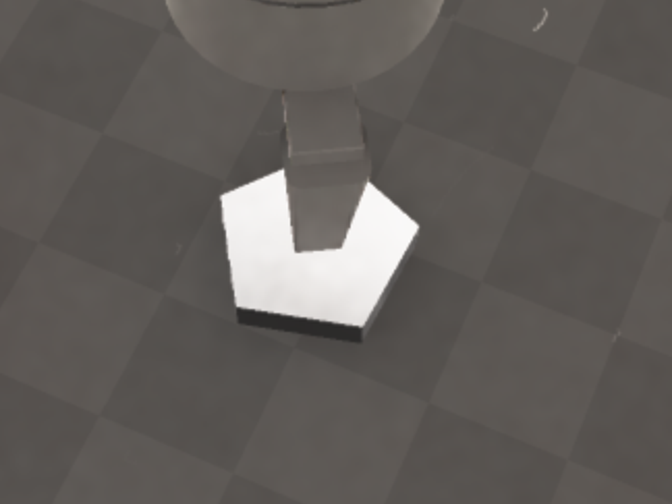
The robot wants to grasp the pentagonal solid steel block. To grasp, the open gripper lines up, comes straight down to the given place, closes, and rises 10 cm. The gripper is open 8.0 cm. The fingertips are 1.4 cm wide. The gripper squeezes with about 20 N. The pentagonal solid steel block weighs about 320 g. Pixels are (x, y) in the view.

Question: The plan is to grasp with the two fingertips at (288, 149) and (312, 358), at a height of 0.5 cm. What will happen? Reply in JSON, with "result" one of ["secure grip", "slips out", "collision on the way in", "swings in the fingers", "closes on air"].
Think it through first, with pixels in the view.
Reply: Way in: clear.
The fingers overlap it by 0.8 cm from their tips.
Width at the pads: 6.1 cm
Once gripped, the pads press on it about 20° from head-on.
Weight: about 320 g
Center of mass: (313, 248), 0.5 cm horizontally from the middle of where it's gripped
The pads can hold that.
Answer: {"result": "secure grip"}
